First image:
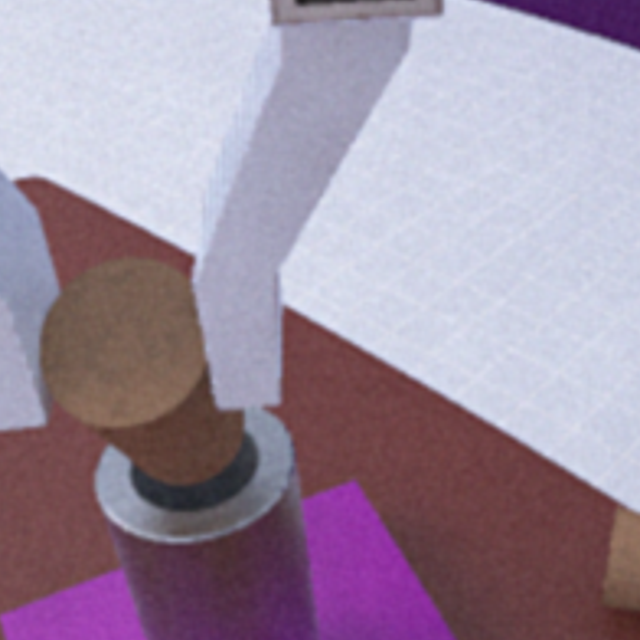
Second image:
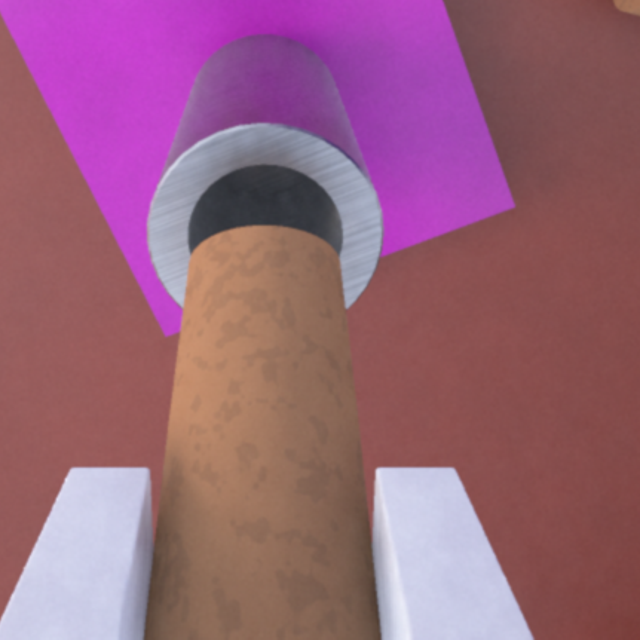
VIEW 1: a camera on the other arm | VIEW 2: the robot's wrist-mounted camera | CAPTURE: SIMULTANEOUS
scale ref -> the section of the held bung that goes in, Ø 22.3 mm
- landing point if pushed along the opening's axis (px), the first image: [193, 463]
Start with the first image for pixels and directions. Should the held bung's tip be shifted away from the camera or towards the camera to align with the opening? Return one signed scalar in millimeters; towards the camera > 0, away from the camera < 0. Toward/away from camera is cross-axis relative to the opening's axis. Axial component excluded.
0.0
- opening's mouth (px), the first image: [194, 463]
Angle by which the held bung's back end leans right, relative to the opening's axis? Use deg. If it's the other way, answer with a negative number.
-7.1
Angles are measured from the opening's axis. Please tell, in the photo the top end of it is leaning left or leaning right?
left
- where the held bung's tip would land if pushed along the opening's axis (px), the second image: [264, 237]
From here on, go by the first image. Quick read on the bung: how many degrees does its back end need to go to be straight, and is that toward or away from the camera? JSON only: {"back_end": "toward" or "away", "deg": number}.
{"back_end": "away", "deg": 31.2}
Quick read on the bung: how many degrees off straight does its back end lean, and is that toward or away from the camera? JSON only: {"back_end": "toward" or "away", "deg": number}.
{"back_end": "toward", "deg": 31.2}
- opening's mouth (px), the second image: [265, 237]
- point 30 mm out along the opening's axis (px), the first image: [163, 328]
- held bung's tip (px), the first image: [184, 424]
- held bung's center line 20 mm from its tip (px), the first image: [160, 390]
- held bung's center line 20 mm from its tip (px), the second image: [263, 416]
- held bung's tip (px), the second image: [264, 267]
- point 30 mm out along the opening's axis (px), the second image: [266, 356]
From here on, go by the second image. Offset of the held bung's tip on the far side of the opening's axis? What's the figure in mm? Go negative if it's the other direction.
+0.1
